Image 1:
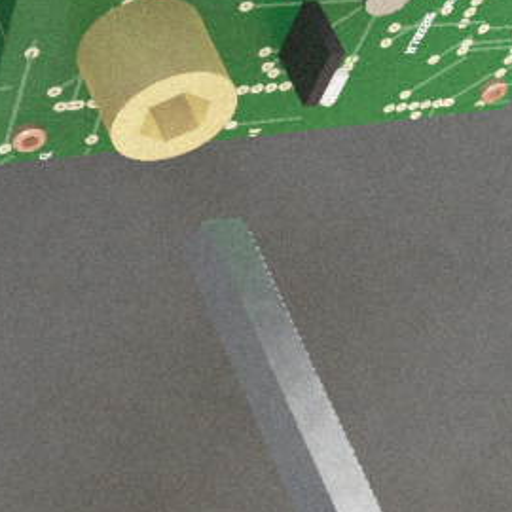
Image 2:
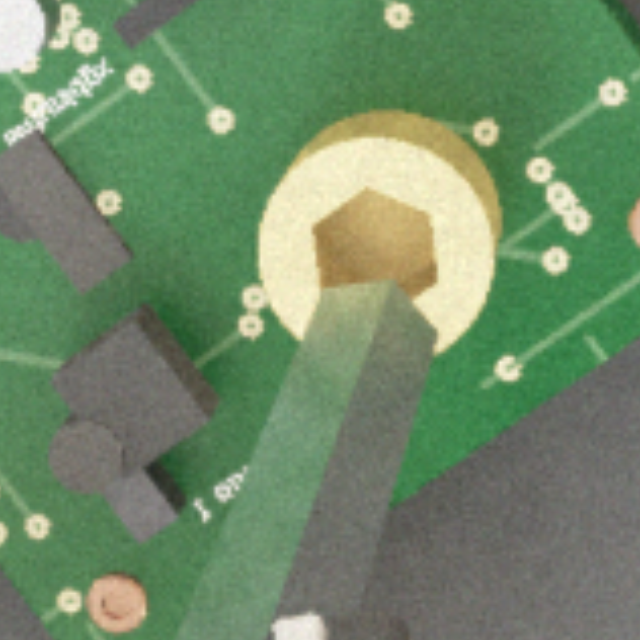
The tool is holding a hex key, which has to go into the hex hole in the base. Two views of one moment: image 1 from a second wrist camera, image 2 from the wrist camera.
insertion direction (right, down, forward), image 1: [-0.42, -0.84, 0.35]
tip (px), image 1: (215, 238)
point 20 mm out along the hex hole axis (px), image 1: (244, 265)
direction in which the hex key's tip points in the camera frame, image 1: [-0.40, -0.79, 0.46]
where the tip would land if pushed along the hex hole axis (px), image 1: (159, 118)
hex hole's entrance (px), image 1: (175, 117)
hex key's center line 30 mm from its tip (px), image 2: (295, 548)
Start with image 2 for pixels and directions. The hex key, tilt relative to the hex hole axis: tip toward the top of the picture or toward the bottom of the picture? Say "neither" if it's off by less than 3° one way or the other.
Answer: up
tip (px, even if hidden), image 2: (370, 339)
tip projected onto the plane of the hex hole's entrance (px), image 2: (391, 279)
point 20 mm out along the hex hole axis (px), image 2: (346, 325)
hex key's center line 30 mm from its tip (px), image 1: (322, 473)
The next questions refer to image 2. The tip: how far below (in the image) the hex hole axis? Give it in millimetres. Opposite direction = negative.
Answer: 1.6
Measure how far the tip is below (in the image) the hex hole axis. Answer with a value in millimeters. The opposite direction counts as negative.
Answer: 1.6
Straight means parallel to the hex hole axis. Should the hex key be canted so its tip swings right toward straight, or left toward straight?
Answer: Left
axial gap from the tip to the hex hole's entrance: 16.3 mm
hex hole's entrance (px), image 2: (375, 254)
